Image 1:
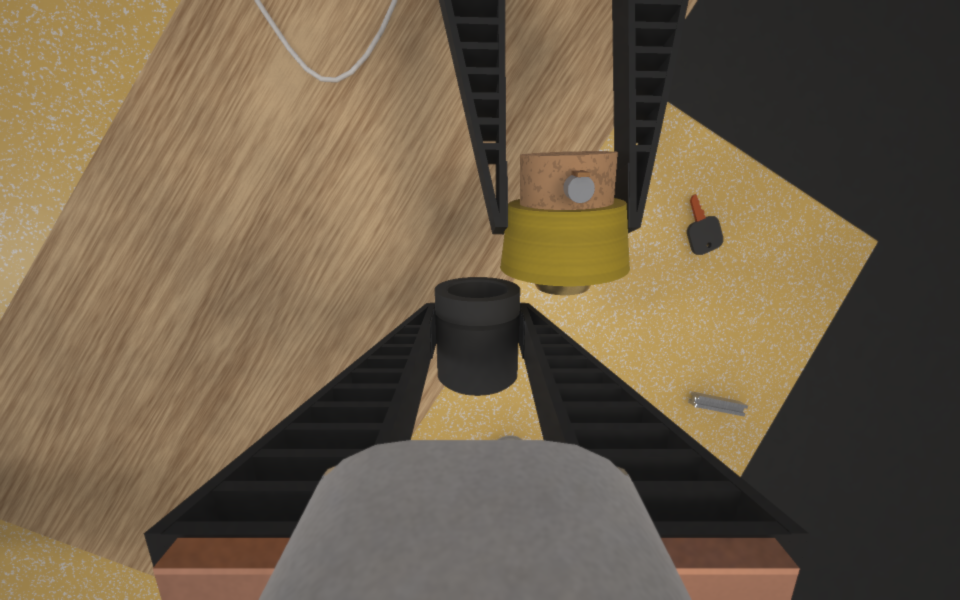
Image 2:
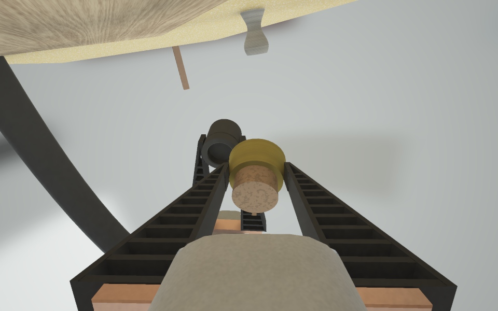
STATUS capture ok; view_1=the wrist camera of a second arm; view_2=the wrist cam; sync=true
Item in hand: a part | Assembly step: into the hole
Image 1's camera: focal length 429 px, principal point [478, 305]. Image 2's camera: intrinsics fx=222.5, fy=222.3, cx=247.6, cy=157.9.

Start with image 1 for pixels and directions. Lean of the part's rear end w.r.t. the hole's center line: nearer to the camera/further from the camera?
nearer

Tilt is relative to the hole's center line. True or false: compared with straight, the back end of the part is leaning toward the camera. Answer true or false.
true

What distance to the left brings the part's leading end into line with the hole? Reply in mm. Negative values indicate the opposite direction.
+33.4

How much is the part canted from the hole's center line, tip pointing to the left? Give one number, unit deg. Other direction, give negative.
-2
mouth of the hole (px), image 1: [477, 288]
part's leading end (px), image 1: [562, 286]
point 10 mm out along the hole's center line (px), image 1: [477, 263]
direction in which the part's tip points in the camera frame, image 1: [0.03, 0.93, 0.37]
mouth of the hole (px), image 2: [220, 154]
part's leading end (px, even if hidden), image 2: [257, 156]
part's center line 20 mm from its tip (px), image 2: [256, 171]
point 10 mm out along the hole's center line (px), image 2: [218, 161]
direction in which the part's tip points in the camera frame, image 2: [0.07, -0.62, 0.78]
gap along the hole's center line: 0.7 mm
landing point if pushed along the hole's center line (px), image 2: [257, 155]
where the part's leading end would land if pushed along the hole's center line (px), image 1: [562, 288]

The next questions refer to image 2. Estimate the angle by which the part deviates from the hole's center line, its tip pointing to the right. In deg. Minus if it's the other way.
+2

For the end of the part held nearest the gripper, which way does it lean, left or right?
left
